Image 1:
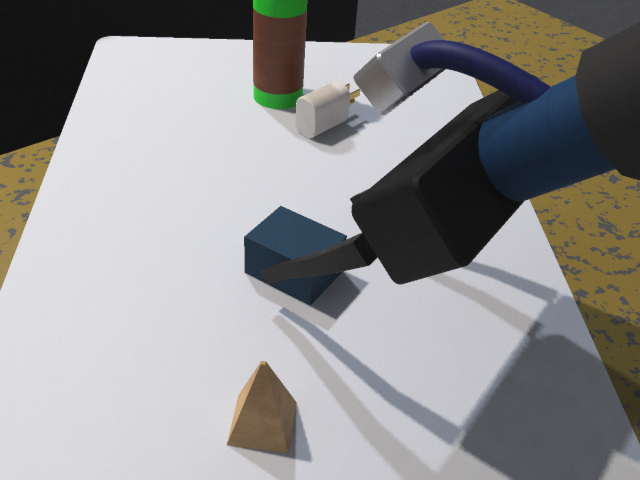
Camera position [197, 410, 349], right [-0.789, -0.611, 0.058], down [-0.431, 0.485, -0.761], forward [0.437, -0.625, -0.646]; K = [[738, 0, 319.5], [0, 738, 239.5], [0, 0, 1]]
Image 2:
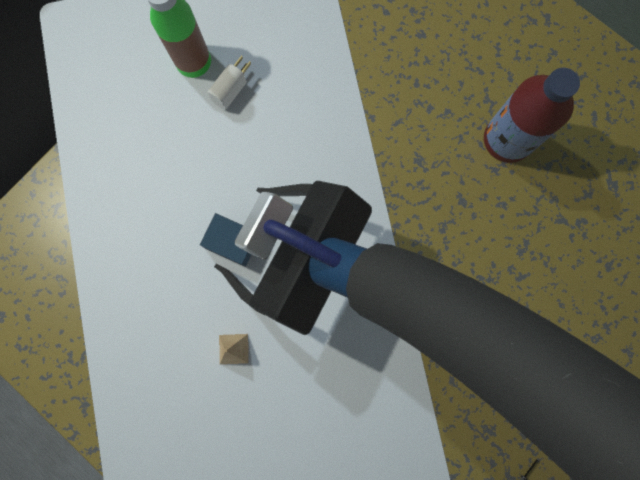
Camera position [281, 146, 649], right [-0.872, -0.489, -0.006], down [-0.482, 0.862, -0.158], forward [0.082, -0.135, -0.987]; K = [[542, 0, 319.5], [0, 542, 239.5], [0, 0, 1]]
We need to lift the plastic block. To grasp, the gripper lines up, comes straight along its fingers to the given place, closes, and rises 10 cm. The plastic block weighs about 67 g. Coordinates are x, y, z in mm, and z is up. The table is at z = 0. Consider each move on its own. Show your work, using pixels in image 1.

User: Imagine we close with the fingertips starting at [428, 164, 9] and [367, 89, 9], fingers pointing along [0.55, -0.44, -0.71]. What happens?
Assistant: Open fingertips: [239, 302] and [382, 284]
Their height above the table: 9 mm
Way in: clear.
The fingers overlap it by 8 mm from their tips.
They meet a corner or a slope.
That's too steep for friction to hold.
Answer: It slips out as the fingers close.

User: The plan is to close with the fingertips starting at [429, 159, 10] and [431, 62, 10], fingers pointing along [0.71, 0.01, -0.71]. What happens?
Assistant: Open fingertips: [243, 295] and [331, 224]
Their height above the table: 10 mm
Way in: clear.
The fingers overlap it by 36 mm from their tips.
Width at the pads: 42 mm
Once gripped, the pads press on it head-on.
Weight: about 67 g
Center of mass: [295, 254]
The pads can hold that.
Answer: It's held firmly, and lifts cleanly.

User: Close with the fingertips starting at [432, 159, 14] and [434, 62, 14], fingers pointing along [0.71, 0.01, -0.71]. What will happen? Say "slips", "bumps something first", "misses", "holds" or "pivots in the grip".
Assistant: Open fingertips: [239, 288] and [328, 217]
Their height above the table: 14 mm
Way in: clear.
The fingers overlap it by 30 mm from their tips.
Width at the pads: 42 mm
Once gripped, the pads press on it head-on.
Weight: about 67 g
Center of mass: [295, 254]
The pads can hold that.
Answer: holds

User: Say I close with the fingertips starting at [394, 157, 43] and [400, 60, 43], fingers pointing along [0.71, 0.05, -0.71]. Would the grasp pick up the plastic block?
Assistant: Open fingertips: [289, 282] and [371, 204]
Their height above the table: 43 mm
Way in: clear.
Between the pads: nothing. They close 10 mm short of it.
Answer: No

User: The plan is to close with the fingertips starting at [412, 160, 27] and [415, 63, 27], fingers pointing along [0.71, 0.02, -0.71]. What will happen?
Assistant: Open fingertips: [261, 289] and [349, 215]
Their height above the table: 27 mm
Way in: clear.
The fingers overlap it by 12 mm from their tips.
Width at the pads: 41 mm
Once gripped, the pads press on it head-on.
Weight: about 67 g
Center of mass: [295, 254]
The pads can hold that.
Answer: It's held firmly, and lifts cleanly.
